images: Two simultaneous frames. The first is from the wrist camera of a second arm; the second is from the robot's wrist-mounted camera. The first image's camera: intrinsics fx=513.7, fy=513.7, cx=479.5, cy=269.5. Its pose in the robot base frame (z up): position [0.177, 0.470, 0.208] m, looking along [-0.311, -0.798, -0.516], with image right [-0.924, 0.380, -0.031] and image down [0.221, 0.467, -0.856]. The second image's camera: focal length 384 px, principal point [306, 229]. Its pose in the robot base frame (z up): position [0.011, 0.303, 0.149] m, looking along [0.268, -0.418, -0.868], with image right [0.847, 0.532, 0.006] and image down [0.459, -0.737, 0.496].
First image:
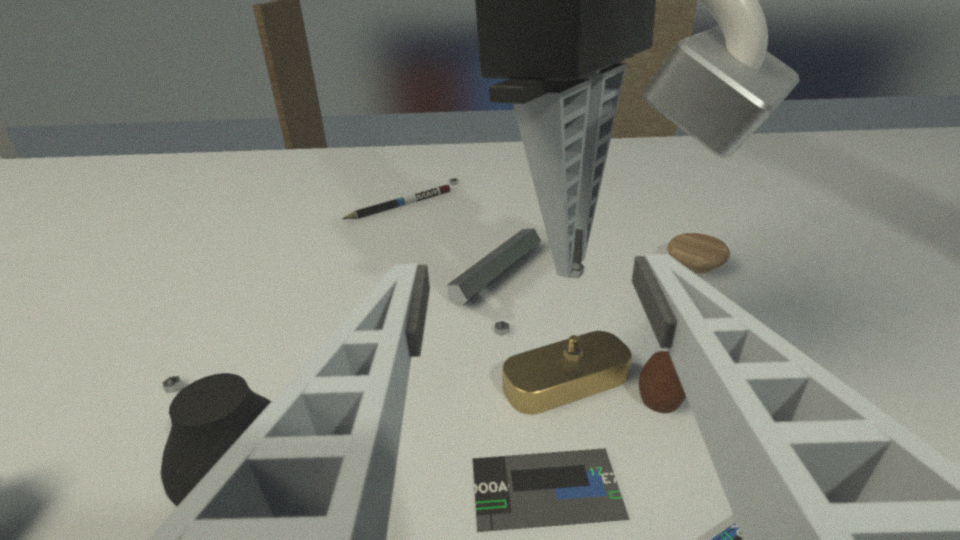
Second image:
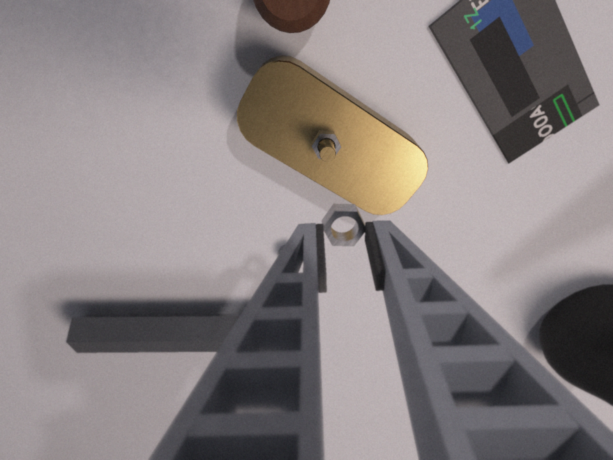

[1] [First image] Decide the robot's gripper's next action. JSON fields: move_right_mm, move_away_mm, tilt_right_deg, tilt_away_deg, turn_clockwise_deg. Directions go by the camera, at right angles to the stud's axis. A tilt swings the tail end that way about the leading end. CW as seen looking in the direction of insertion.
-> {"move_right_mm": 3.4, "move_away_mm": 0.2, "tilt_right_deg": -3, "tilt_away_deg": 2, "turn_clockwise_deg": 0}

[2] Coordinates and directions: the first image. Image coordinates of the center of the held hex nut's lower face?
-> [573, 273]

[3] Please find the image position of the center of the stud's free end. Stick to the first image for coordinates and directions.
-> [574, 337]

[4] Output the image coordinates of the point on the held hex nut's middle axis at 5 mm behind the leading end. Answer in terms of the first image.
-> [574, 265]

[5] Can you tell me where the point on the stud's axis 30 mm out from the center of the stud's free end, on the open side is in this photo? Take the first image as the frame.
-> [577, 295]

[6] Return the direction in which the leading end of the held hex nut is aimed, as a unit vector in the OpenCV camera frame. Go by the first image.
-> [-0.02, 0.83, 0.56]

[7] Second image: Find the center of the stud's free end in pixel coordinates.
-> [327, 154]

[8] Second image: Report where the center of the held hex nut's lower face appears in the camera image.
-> [342, 220]

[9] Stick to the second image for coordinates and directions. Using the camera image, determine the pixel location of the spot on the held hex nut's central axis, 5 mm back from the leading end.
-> [344, 228]

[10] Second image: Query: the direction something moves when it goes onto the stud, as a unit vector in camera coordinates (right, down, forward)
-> [-0.01, -0.50, 0.87]

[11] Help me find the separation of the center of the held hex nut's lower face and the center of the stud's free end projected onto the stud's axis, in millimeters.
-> 43.9 mm

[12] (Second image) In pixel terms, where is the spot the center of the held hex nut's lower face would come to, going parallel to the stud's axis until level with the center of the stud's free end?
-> [331, 162]

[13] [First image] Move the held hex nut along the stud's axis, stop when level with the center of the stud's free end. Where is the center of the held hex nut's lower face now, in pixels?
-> [568, 337]

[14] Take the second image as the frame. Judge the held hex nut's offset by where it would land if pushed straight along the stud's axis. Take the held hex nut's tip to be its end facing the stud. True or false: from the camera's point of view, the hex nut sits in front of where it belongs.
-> False

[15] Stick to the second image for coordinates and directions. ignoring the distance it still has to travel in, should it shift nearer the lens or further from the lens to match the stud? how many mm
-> nearer the lens, 3.3 mm

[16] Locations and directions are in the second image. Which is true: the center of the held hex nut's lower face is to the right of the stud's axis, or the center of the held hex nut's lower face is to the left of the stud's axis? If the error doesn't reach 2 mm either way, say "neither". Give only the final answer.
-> neither

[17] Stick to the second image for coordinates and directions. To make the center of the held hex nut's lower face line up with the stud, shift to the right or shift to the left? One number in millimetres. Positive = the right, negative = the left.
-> -1.0
